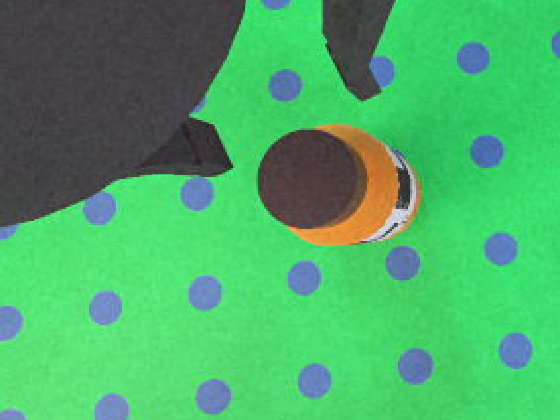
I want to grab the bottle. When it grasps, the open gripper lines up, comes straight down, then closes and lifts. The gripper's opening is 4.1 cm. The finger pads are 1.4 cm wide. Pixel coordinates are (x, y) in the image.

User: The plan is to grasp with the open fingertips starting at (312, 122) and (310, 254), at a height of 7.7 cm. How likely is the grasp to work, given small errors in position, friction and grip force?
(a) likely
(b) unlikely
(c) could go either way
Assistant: a
